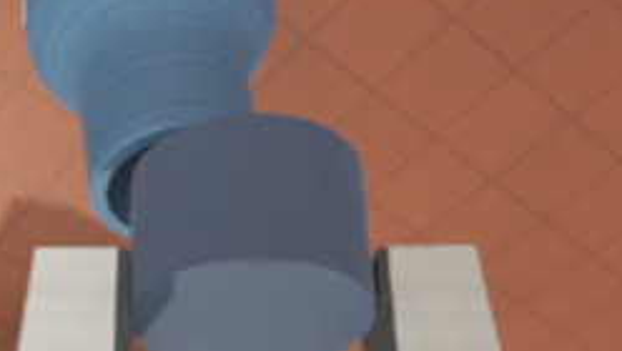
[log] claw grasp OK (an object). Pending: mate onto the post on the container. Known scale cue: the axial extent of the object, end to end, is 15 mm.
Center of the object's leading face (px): (245, 184)
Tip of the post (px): (179, 188)
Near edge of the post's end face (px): (163, 126)
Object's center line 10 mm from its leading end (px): (248, 274)
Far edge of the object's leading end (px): (256, 243)
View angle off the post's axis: 50°
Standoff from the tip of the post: 3.4 mm
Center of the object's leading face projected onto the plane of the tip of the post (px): (239, 157)

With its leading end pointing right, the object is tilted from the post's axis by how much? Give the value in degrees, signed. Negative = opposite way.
+9

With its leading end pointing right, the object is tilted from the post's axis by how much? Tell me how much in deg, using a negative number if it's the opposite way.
+9

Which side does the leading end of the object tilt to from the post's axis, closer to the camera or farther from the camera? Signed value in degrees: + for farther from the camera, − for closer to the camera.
-5

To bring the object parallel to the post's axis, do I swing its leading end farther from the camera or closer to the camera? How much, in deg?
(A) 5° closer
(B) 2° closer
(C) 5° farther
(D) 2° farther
C

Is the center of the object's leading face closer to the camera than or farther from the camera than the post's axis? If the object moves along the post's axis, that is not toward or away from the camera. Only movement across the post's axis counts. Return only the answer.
Closer

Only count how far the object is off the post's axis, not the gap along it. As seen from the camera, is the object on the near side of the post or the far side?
near
